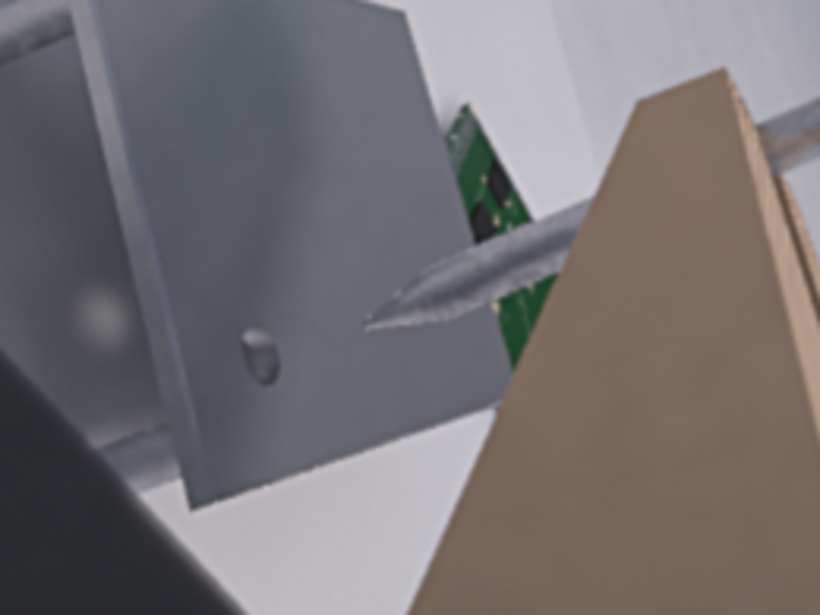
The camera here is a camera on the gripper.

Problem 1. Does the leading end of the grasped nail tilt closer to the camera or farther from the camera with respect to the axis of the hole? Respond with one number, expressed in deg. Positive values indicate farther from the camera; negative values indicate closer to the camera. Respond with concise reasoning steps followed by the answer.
If it were straight, the grasped nail would be seen about 62° from end-on
It's seen about 66° from end-on
Its back end leans 66 - 62 = 4° farther from the camera, so its leading end points closer to the camera
Final answer: -4
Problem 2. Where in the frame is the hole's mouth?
(261, 356)
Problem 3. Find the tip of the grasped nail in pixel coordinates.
(365, 325)
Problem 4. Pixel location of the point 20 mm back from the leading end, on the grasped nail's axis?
(565, 237)
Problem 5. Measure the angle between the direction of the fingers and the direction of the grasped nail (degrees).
95
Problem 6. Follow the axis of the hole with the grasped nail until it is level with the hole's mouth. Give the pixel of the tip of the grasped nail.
(264, 363)
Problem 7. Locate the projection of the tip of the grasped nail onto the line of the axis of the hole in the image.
(362, 317)
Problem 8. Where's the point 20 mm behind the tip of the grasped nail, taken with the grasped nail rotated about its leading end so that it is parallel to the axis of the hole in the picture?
(565, 248)
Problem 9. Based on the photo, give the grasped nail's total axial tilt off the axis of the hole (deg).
4
